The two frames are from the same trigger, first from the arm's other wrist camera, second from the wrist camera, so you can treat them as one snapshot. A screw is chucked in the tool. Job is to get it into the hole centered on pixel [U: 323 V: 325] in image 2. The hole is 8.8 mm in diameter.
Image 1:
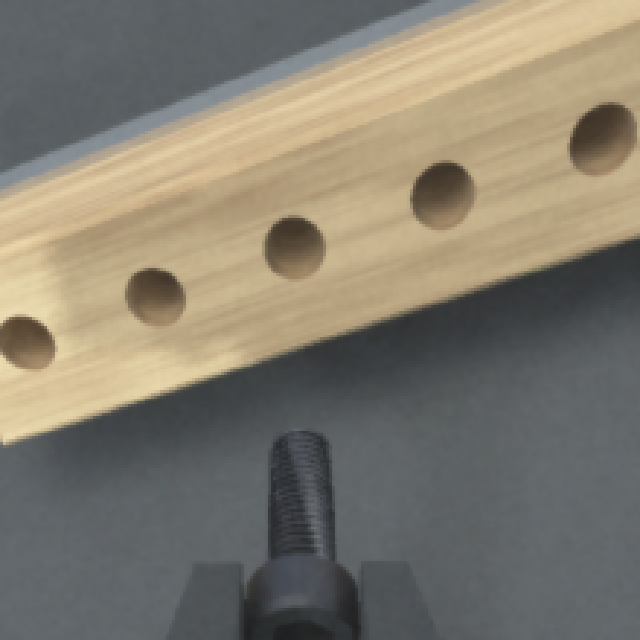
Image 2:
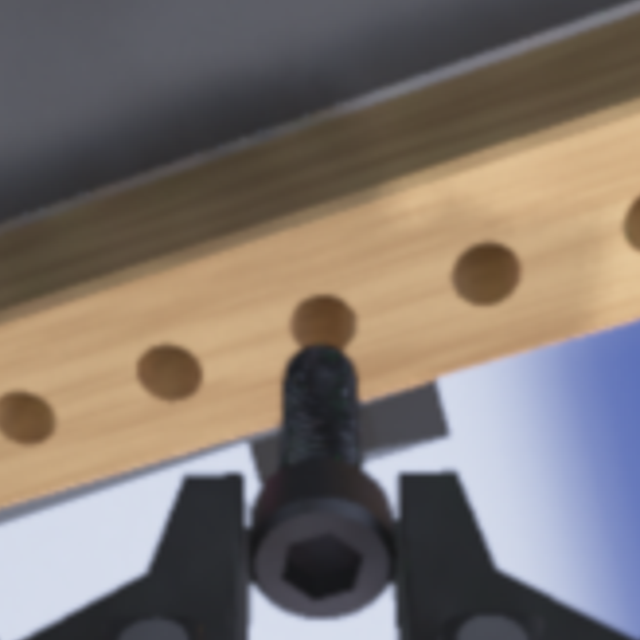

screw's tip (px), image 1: [300, 451]
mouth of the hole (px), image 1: [294, 249]
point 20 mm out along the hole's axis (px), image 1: [294, 313]
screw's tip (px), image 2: [320, 377]
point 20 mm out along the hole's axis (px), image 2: [325, 416]
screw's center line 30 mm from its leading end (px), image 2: [322, 550]
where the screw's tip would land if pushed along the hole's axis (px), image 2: [318, 231]
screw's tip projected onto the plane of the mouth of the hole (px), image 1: [299, 336]
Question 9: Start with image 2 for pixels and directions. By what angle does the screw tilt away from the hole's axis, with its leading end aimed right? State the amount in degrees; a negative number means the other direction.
0
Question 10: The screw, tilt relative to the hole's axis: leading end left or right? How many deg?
0 degrees
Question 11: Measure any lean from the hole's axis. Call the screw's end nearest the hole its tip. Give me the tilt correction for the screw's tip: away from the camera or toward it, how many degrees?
Toward the camera, 5°
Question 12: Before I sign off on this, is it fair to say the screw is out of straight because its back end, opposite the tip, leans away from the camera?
No
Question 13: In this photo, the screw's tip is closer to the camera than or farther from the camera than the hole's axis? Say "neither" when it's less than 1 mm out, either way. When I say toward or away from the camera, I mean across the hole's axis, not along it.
closer
